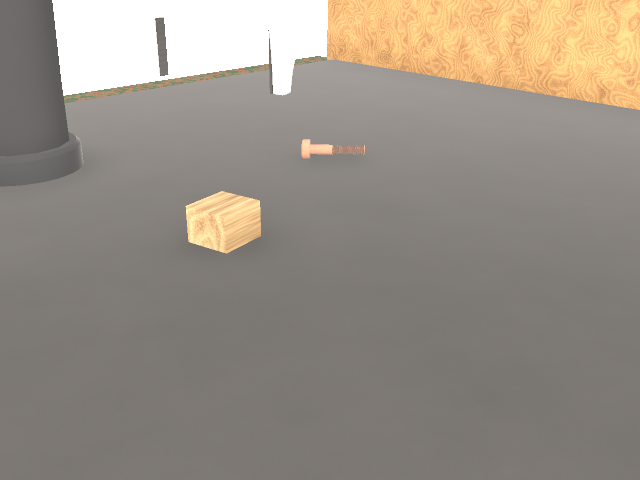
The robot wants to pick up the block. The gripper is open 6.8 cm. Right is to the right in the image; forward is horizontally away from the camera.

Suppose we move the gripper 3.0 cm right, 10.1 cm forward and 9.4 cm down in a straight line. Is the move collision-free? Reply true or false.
true
